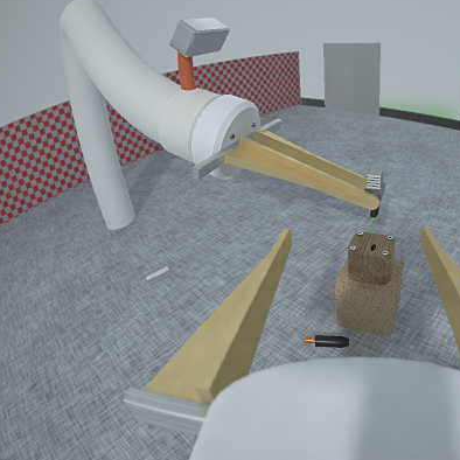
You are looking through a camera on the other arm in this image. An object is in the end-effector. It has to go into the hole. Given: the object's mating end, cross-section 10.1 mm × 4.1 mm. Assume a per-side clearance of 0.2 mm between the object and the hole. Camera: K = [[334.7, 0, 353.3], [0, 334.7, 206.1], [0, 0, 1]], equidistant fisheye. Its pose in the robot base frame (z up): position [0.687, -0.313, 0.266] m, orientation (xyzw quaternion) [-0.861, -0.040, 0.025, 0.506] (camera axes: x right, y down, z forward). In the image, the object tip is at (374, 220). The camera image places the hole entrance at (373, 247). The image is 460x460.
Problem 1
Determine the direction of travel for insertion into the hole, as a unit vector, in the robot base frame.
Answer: [0.00, 0.00, -1.00]

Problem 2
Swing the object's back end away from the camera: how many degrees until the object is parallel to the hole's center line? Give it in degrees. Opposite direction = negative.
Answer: 0

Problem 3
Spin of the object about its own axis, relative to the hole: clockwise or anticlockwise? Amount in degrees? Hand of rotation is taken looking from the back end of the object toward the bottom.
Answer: Hard to tell from this view: probably between 6 degrees clockwise and 34 degrees anticlockwise. A closer look or another angle would help.

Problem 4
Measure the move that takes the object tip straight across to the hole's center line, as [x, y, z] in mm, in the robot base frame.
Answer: [0.0, 0.0, 0.0]

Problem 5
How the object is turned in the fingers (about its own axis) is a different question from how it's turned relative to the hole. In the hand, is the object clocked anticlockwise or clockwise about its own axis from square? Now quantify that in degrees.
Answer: Unclear from this view: probably between 15 degrees clockwise and 26 degrees anticlockwise. I'd look again from closer, or from another side.

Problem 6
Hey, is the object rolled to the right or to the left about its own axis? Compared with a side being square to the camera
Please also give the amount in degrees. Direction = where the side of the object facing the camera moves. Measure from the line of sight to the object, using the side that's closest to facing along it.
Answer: Can't tell exactly from this view: somewhere between 38 degrees left and 2 degrees right. A closer look or another angle would help.

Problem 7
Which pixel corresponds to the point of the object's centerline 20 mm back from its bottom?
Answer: (374, 199)

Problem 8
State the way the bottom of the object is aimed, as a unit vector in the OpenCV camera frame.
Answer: [0.00, 0.87, 0.49]

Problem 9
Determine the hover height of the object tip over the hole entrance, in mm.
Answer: 28.0

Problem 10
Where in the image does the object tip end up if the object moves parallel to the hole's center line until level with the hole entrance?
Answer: (373, 247)

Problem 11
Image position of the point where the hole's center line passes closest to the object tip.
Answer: (374, 220)

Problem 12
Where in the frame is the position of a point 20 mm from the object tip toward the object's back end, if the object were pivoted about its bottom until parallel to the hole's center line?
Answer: (374, 199)
